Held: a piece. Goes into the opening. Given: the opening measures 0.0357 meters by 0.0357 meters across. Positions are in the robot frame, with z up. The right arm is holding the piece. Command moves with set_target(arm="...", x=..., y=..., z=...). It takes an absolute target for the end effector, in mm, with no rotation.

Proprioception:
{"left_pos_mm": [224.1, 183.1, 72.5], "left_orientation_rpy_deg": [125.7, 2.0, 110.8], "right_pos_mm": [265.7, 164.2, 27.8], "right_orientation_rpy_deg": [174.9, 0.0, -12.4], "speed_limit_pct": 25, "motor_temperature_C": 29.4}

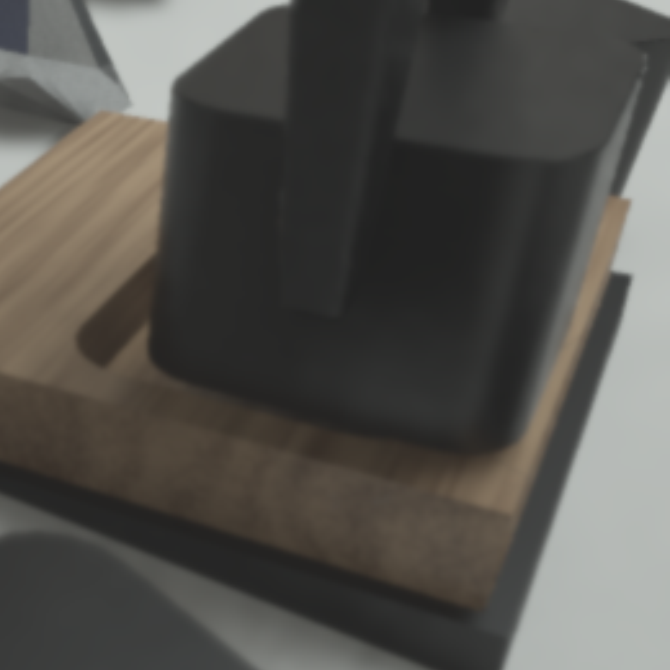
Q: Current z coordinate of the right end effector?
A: 27.8
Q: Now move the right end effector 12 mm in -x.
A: set_target(arm="right", x=253.7, y=164.2, z=27.8)
